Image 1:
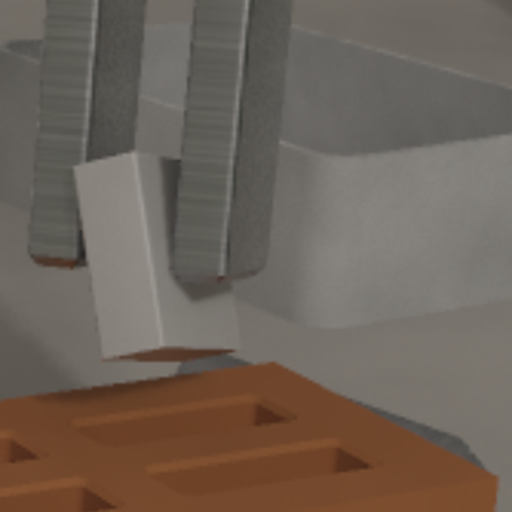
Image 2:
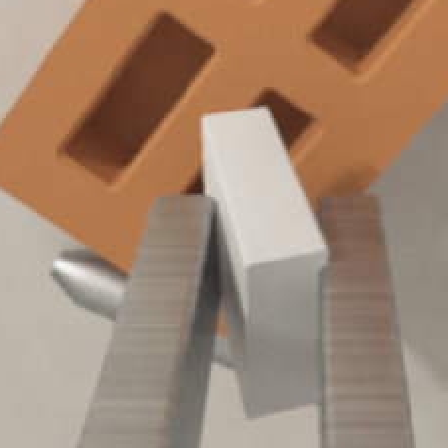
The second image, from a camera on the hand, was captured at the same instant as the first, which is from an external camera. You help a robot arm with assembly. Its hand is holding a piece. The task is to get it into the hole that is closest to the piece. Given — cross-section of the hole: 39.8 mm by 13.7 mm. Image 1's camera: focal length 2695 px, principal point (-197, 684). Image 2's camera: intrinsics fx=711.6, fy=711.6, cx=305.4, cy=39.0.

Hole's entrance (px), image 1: (183, 420)
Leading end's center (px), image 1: (173, 355)
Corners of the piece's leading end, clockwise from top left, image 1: (99, 360), (164, 347), (243, 350), (182, 362)
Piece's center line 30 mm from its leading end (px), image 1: (149, 190)
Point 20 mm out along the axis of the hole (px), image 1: (191, 315)
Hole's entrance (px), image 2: (239, 176)
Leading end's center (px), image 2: (236, 189)
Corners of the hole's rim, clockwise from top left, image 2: (269, 89), (321, 127), (212, 258), (161, 223)
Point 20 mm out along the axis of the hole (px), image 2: (225, 226)
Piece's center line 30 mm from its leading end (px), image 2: (276, 317)
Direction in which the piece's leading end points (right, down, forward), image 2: [-0.29, -0.51, 0.81]
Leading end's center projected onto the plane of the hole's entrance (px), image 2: (245, 159)
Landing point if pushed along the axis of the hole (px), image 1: (168, 425)
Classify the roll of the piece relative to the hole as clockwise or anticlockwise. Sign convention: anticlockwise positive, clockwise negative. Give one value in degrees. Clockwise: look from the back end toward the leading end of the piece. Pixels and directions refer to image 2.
37
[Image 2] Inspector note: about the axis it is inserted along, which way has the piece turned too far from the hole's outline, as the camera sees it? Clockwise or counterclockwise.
counterclockwise
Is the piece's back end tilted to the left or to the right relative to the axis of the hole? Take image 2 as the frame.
Right
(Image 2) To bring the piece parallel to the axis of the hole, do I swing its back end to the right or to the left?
Left
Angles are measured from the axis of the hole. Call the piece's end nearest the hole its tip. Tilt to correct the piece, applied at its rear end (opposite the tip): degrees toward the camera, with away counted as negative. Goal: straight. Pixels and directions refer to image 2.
11°
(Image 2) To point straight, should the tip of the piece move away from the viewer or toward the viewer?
away
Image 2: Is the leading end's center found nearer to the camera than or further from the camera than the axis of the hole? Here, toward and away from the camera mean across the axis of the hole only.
Nearer
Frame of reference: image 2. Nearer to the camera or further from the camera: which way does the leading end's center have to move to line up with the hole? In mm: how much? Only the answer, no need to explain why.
Further, 4.3 mm
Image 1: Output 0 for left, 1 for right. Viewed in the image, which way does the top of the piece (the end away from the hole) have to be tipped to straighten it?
1
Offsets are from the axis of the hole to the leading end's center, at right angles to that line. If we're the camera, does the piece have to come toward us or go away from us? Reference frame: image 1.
away from us
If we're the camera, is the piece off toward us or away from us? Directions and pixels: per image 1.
toward us
